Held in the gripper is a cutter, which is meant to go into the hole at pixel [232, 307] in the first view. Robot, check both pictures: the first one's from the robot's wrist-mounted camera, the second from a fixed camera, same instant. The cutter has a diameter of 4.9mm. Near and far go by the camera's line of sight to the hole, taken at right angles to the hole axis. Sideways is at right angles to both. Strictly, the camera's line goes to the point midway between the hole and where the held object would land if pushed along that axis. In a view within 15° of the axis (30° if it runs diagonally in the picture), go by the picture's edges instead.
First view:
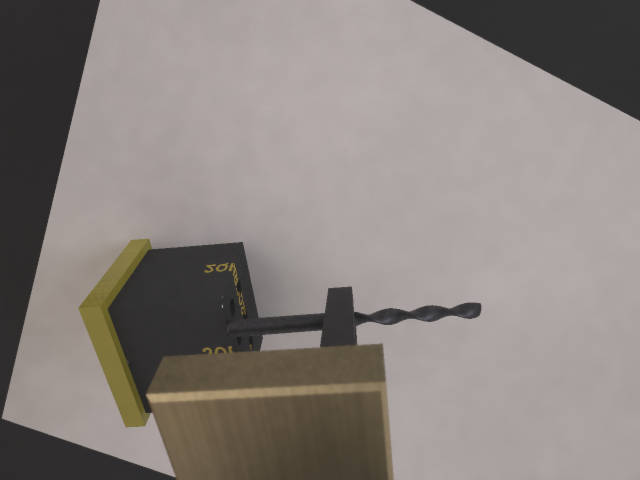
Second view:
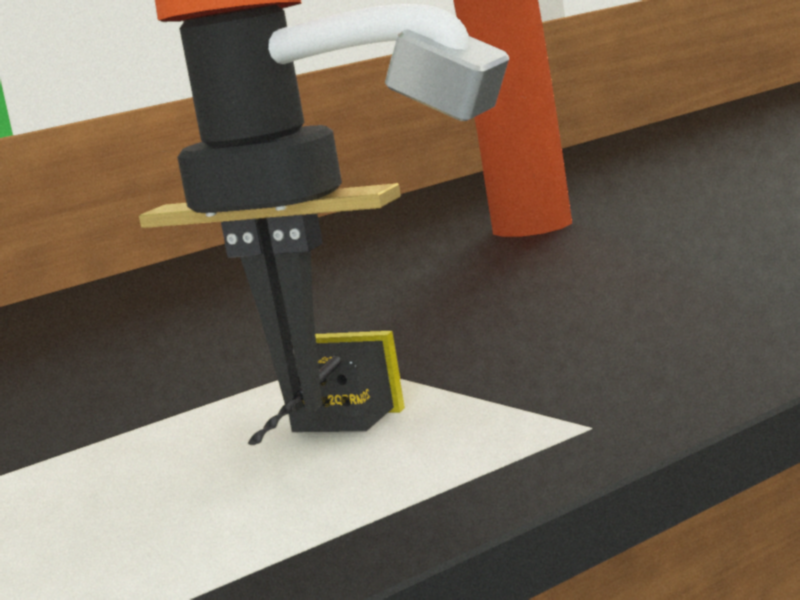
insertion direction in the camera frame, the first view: [-0.99, 0.08, 0.10]
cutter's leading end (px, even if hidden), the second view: [337, 359]
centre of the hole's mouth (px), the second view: [341, 379]
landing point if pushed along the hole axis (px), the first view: [225, 328]
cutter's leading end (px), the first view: [227, 328]
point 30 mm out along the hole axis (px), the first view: [333, 300]
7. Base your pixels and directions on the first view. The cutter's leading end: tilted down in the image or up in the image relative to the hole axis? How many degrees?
0°
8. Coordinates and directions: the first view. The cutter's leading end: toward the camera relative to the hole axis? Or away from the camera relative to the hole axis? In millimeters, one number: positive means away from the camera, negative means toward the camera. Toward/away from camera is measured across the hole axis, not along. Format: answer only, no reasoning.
-8
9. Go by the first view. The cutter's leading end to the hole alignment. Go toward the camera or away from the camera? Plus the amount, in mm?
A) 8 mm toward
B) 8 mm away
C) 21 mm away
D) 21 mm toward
B
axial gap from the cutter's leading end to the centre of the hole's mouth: 1 mm
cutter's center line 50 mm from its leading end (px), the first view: [402, 315]
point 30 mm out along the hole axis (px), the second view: [313, 401]
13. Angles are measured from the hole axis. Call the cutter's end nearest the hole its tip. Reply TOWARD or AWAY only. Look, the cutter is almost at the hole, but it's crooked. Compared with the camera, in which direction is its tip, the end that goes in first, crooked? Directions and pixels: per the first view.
TOWARD
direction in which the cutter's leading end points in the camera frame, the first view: [-0.99, 0.06, -0.12]
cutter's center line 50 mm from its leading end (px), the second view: [280, 415]
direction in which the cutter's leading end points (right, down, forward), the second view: [0.46, -0.45, 0.77]
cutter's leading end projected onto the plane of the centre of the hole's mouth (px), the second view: [337, 359]
